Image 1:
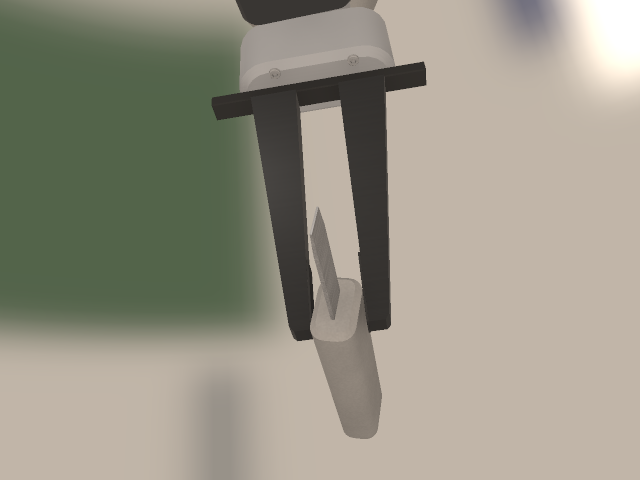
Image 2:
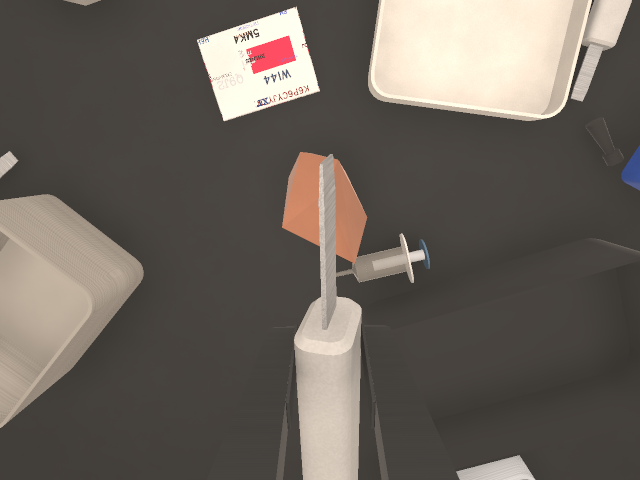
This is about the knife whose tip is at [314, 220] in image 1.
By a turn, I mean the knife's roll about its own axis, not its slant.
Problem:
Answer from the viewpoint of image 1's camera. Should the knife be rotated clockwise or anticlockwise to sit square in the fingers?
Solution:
Anticlockwise
